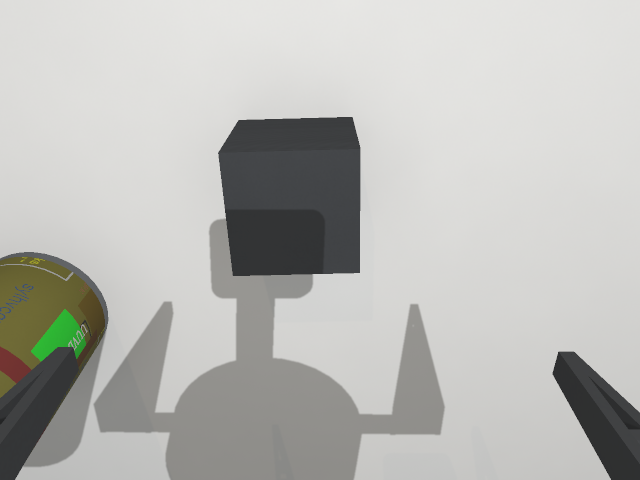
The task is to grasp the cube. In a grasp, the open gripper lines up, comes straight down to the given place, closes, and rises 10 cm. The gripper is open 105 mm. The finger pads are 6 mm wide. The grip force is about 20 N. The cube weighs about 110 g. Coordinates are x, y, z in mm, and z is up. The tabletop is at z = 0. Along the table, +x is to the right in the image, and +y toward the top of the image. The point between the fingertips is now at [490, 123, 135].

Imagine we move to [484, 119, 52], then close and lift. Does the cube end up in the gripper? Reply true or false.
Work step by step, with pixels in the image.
Open fingertips: [157, 222] and [442, 225]
Their height above the table: 52 mm
Way in: clear.
Between the pads: nothing. They close 2 mm short of it.
Answer: false

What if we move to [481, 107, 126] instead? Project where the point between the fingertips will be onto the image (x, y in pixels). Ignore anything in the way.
[279, 388]

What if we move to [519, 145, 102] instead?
[429, 209]

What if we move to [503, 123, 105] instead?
[363, 289]

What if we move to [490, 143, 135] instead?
[316, 281]
